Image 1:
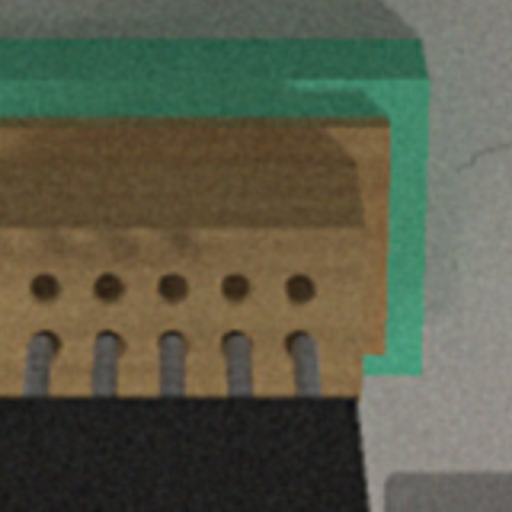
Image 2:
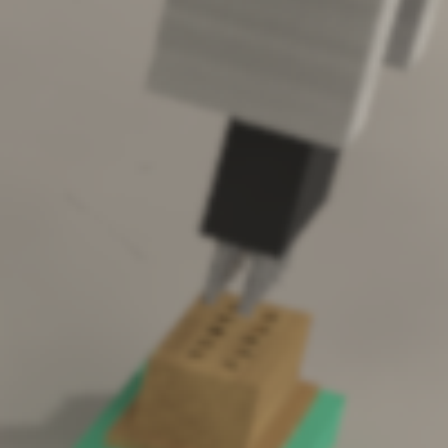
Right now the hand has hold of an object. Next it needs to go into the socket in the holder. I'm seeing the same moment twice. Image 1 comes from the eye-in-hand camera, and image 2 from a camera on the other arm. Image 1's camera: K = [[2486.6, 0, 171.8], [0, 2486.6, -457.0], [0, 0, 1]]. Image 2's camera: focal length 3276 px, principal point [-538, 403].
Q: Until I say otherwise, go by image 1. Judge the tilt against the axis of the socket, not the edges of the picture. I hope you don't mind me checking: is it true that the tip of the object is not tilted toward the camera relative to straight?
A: No
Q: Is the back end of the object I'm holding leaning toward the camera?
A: No.
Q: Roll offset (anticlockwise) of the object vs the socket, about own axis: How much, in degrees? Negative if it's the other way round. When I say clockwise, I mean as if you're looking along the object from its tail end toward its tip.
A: 0
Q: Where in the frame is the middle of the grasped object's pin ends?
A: [172, 375]
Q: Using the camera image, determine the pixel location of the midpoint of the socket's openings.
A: [171, 317]
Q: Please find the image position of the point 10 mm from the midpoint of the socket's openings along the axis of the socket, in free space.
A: [171, 424]
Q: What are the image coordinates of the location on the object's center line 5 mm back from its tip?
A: [172, 435]
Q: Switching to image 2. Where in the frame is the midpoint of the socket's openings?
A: [232, 335]
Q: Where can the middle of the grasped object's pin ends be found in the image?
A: [245, 284]
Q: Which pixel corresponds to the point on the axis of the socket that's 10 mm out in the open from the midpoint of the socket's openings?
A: [253, 239]
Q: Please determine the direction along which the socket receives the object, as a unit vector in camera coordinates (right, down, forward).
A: [-0.10, 0.90, 0.43]
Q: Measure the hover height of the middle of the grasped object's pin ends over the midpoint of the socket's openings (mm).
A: 5.4 mm
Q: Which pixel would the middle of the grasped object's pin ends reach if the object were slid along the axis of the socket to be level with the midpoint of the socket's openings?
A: [233, 335]
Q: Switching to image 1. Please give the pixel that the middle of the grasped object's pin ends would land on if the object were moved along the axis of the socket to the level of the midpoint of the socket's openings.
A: [172, 319]
